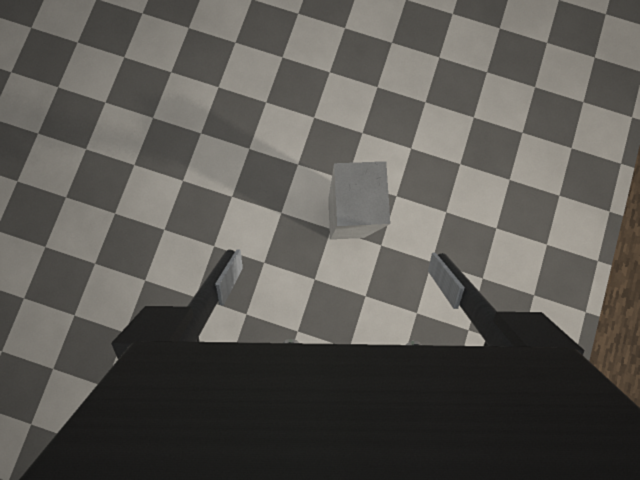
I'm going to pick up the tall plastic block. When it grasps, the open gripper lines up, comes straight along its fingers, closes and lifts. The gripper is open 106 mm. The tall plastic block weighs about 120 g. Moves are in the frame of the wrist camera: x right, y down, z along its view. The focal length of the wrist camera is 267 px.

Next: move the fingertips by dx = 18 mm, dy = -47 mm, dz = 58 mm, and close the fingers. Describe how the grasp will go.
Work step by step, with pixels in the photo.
Open fingertips: (286, 193) and (422, 196)
Their height above the table: 62 mm
Way in: clear.
The fingers overlap it by 47 mm from their tips.
Width at the pads: 33 mm
Once gripped, the pads press on it head-on.
Weight: about 120 g
Center of mass: (352, 208)
The pads can hold that.
Answer: It's held firmly, and lifts cleanly.

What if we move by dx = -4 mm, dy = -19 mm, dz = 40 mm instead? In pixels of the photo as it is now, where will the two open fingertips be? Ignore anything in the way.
(252, 227) and (400, 230)

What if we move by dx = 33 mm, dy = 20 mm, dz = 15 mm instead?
(302, 288) and (472, 291)
